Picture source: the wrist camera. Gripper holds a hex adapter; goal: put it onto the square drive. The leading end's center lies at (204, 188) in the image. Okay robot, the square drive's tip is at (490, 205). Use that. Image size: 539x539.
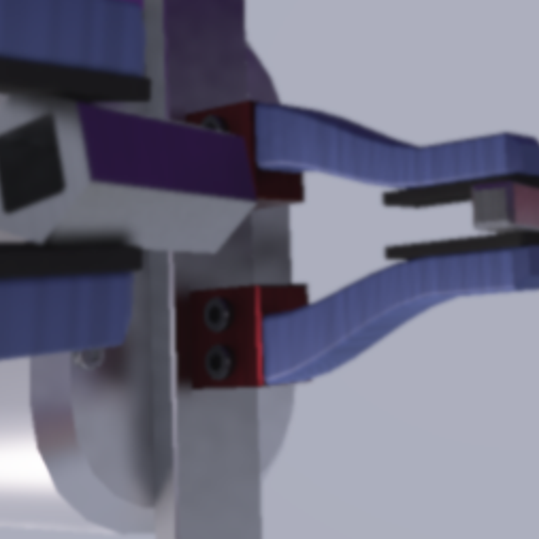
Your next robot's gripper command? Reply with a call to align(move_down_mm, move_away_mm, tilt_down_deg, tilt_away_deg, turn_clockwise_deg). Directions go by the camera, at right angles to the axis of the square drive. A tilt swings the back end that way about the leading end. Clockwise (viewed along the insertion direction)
align(-3.1, -8.3, 0, -2, 12)
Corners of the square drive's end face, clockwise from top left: (472, 188), (507, 184), (509, 222), (474, 225)
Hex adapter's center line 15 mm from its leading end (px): (92, 172)
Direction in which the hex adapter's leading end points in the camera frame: [0.38, 0.10, 0.92]
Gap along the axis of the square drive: 52 mm
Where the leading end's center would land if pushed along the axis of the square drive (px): (433, 219)
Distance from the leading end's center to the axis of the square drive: 9 mm
